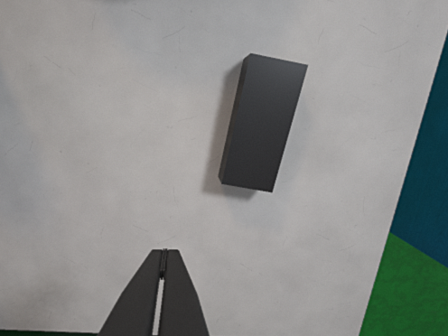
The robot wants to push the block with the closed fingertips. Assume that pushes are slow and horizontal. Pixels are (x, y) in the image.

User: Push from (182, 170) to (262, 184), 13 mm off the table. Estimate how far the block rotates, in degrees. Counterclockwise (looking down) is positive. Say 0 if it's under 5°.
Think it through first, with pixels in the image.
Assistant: In the image, it goes mostly right.
The center of mass is at (258, 126).
The push's line passes below the center of mass.
Pushing right, below the center of mass, turns it counterclockwise.
Answer: 38
